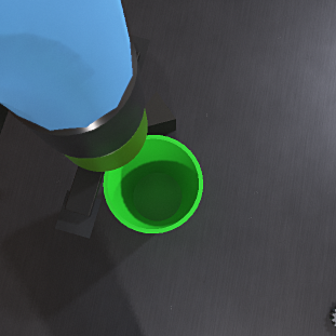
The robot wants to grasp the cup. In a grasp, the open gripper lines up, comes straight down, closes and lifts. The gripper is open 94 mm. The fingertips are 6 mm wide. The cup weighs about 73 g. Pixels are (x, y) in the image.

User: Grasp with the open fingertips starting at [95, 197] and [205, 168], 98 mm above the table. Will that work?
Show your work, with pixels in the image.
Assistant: Way in: clear.
Between the pads: nothing. They close 3 mm short of it.
Answer: No
